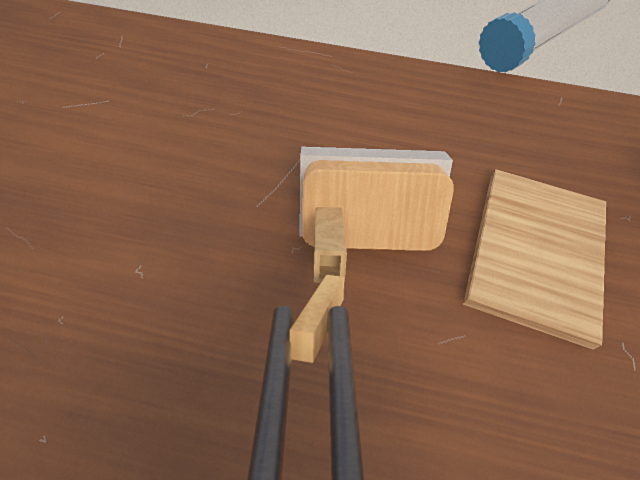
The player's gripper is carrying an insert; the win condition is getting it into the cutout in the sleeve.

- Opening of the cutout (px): (329,267)
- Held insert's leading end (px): (334,287)
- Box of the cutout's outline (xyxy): [319, 255, 341, 278]
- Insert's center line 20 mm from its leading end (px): (321,311)
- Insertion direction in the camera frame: [0.00, -0.47, 0.88]
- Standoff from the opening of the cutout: 6.2 mm
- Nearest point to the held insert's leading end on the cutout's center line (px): (330,276)
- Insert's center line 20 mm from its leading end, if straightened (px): (336,323)
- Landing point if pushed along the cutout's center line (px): (334,277)

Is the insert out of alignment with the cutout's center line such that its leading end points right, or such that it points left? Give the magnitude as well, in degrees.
13.4 degrees right

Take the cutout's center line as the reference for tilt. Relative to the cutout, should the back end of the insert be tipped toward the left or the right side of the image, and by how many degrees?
Toward the right side, 13.4 degrees

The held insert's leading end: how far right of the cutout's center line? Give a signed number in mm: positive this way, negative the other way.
1.4

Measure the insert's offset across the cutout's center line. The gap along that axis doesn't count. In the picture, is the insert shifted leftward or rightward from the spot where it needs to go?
It's shifted rightward.

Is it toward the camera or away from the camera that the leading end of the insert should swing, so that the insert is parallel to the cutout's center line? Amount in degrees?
12.9 degrees toward

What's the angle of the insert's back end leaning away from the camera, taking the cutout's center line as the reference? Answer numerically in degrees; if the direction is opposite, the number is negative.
-12.9

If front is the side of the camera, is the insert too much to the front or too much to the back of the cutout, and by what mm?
Too much to the back, 4.7 mm.

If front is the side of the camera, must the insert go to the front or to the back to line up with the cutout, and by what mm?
To the front, 4.7 mm.
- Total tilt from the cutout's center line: 18.5 degrees
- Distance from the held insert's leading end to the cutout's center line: 4.9 mm
